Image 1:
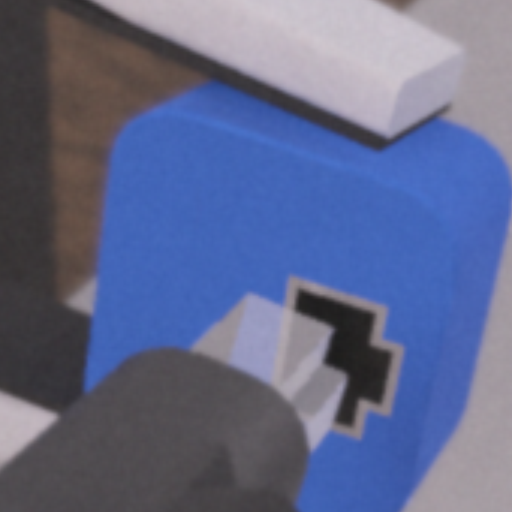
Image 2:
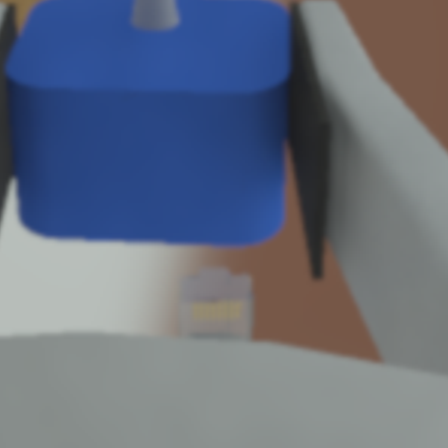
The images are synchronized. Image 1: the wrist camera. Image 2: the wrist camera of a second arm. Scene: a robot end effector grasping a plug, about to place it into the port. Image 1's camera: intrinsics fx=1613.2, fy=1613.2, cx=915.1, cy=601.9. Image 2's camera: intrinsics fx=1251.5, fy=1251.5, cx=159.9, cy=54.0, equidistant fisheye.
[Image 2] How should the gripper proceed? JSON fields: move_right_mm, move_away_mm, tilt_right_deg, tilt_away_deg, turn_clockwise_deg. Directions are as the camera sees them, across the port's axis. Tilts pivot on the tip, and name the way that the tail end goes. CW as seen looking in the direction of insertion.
{"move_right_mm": -8.7, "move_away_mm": -1.3, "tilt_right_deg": 0, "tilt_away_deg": -1, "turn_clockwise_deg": -6}
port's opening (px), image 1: [326, 359]
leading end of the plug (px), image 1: [273, 372]
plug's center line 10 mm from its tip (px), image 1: [228, 421]
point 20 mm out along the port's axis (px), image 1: [249, 441]
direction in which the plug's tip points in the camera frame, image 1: [-0.01, -0.49, 0.87]
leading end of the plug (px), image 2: [215, 286]
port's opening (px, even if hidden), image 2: [158, 165]
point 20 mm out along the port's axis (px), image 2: [160, 273]
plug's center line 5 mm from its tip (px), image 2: [214, 311]
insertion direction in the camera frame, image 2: [-0.02, -0.90, -0.43]
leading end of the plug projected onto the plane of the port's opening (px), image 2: [216, 160]
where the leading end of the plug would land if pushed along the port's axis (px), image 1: [362, 282]
